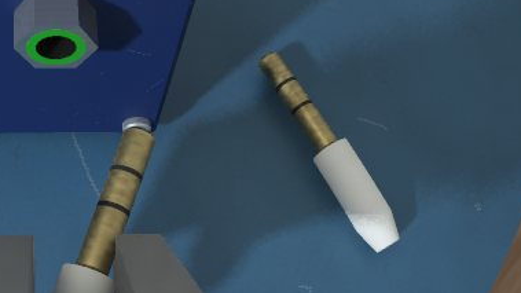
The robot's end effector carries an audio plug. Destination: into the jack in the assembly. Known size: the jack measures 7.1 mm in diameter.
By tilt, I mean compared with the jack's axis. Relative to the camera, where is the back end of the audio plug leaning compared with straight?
Away from the camera
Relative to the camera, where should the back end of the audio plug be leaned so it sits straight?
Toward the camera
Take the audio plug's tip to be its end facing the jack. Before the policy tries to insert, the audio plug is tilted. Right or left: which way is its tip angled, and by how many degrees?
Right, 21 degrees
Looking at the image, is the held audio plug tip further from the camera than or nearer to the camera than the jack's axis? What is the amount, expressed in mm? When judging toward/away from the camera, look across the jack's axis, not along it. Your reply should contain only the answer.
Further, 19 mm
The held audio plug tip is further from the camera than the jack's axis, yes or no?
Yes
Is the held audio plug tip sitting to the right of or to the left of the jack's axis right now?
Right
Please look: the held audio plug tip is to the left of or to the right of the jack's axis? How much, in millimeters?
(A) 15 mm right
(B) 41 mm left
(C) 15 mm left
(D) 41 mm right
A
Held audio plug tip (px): (141, 132)
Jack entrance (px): (56, 47)
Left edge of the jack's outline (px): (35, 49)
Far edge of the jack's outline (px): (57, 59)
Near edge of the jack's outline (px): (54, 35)
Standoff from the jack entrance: 7 mm
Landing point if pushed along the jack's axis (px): (138, 101)
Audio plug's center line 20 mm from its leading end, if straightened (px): (148, 229)
